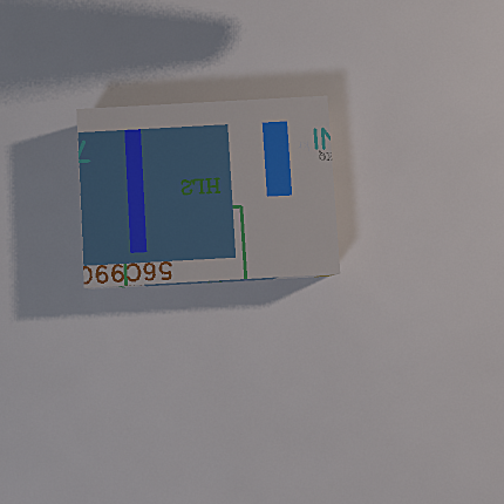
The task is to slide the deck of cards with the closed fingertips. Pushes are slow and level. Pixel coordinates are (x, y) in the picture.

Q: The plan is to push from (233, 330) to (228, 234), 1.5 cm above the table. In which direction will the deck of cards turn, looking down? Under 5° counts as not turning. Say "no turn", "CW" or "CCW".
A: CCW
